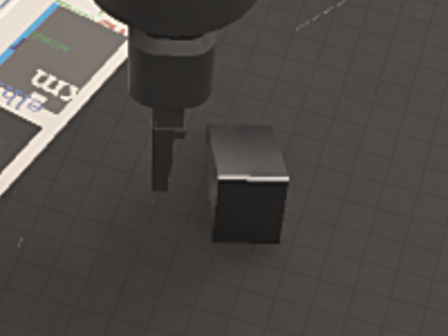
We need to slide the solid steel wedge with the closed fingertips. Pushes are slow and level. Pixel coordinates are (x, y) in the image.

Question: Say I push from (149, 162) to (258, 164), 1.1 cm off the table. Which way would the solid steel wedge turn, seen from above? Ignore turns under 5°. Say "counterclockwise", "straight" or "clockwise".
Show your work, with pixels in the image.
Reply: In the image, it goes mostly right.
The center of mass is at (245, 180). Projected to the push's height, it's at (245, 186).
The push's line passes above the center of mass.
Pushing right, above the center of mass, turns it clockwise.
Answer: clockwise
